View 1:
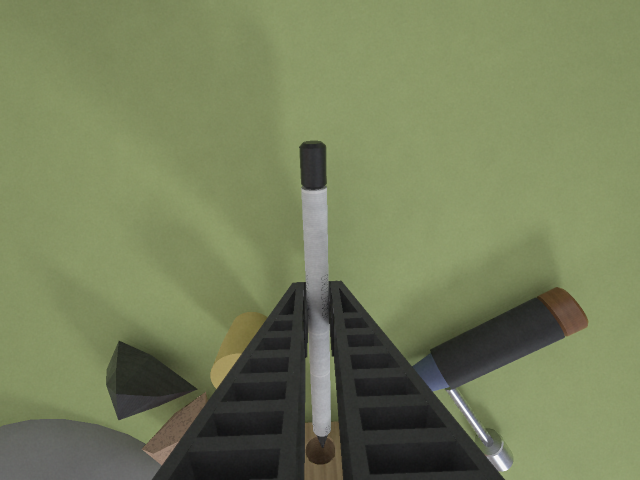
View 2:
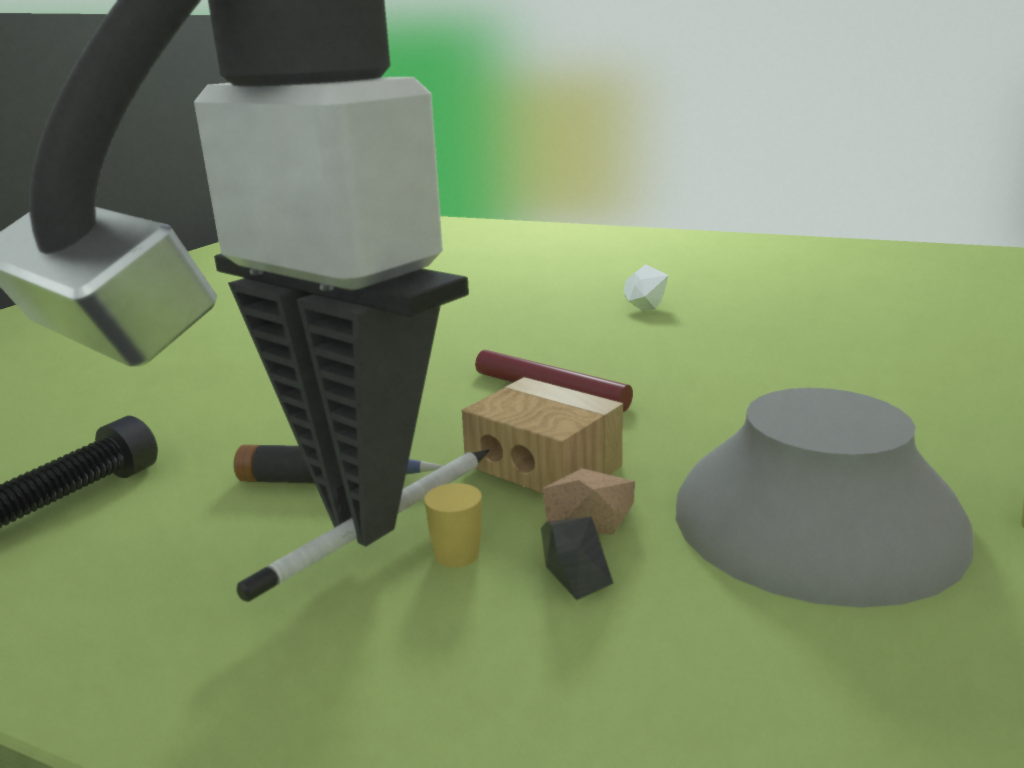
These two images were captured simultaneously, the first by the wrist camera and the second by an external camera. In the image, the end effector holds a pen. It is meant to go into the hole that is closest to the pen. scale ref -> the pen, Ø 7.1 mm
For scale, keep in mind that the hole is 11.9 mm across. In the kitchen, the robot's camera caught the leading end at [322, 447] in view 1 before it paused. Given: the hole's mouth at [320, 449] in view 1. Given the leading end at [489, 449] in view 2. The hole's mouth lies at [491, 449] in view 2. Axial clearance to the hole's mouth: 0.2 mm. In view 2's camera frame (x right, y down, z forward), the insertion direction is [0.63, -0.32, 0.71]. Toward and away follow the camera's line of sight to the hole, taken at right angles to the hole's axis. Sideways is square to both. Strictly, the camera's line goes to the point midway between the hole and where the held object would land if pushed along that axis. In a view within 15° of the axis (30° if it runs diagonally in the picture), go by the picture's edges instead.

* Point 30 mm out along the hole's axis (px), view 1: [318, 395]
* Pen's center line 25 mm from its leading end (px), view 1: [321, 403]
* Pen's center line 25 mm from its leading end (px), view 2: [448, 473]
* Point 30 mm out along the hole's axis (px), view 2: [441, 477]
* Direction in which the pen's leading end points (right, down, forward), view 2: [0.63, -0.32, 0.71]
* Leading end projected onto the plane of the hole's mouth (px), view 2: [489, 449]
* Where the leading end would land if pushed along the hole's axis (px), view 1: [322, 447]

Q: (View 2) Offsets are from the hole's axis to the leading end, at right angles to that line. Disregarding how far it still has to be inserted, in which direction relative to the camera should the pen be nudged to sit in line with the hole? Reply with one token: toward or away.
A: toward

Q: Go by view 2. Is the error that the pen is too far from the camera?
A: Yes

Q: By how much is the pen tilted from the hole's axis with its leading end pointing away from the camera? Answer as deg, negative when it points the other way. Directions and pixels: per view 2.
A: 0

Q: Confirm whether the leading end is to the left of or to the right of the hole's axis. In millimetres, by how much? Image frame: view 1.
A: 1.0 mm right

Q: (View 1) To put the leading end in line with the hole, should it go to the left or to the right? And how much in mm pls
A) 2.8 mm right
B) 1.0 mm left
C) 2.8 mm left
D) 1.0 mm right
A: B
